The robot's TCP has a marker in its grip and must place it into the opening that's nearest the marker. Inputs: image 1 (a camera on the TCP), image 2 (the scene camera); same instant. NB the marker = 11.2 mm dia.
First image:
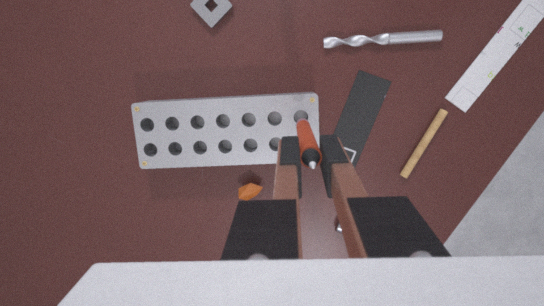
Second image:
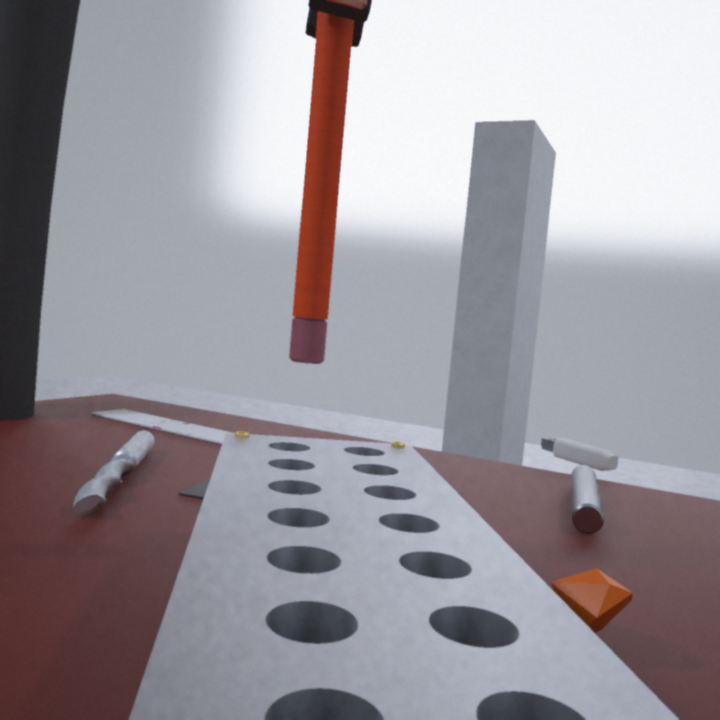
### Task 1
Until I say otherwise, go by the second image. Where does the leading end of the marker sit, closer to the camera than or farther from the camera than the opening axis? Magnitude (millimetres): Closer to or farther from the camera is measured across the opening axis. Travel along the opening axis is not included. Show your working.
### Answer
Leading end at [306, 362], opening at [289, 446]
Gap along the axis ≈ 27.2 mm
Pushed straight in, it lands at [299, 446]
Its miss has a component of 0.5 px farther from the camera
Scale that way ≈ 0.65 px/mm
Offset = 0.5 / 0.65 = 0.8 mm
Final answer: Farther, 0.8 mm
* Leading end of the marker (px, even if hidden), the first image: [302, 124]
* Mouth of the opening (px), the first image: [300, 117]
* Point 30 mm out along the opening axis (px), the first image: [301, 121]
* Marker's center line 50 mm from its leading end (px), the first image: [305, 134]
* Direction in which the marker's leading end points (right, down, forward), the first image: [0.05, -0.22, 0.97]
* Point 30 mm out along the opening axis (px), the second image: [297, 352]
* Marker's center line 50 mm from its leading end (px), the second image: [320, 202]
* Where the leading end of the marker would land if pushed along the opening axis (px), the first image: [301, 120]

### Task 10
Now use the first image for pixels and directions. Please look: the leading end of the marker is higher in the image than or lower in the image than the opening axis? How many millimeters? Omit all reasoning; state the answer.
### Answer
Lower, 3.1 mm

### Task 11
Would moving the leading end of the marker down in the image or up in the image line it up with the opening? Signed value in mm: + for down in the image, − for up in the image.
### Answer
-3.1
